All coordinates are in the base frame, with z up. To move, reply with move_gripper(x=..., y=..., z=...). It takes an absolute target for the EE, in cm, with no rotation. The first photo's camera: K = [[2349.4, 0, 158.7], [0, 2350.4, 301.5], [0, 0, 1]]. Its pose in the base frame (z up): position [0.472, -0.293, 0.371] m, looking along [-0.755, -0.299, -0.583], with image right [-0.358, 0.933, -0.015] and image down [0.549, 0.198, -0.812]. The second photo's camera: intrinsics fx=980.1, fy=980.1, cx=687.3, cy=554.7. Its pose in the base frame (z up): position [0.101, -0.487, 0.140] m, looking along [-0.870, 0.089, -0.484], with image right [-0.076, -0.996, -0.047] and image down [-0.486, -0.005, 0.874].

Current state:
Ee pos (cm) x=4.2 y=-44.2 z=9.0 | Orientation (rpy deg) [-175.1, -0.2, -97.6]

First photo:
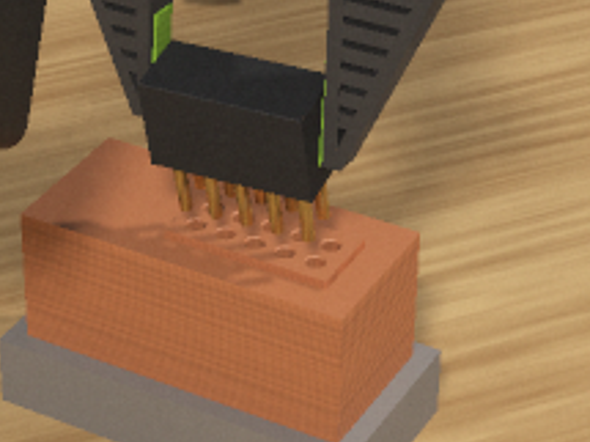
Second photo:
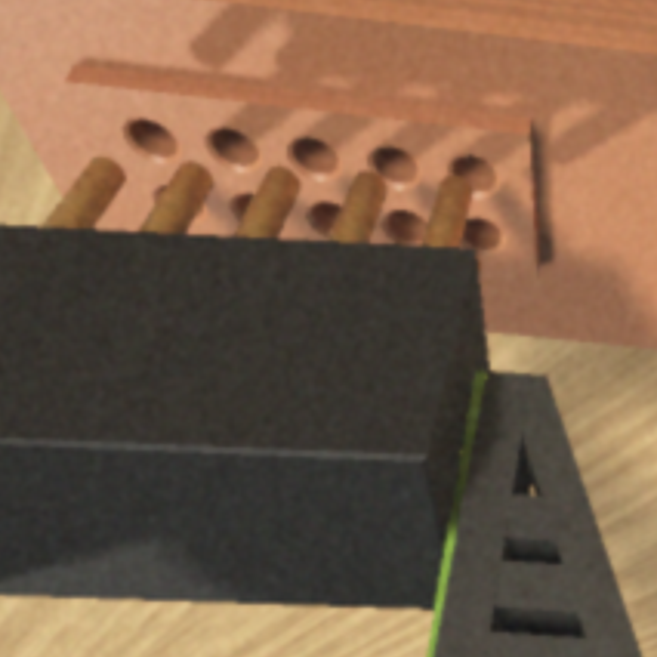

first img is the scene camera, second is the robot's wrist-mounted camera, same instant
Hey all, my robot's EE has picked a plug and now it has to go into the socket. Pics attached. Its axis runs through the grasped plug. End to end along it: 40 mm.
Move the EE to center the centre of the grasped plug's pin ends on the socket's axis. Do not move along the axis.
move_gripper(x=3.8, y=-44.1, z=9.0)

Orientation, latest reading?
[-175.1, -0.2, -97.6]

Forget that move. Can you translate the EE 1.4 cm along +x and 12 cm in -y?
move_gripper(x=5.6, y=-56.2, z=9.0)
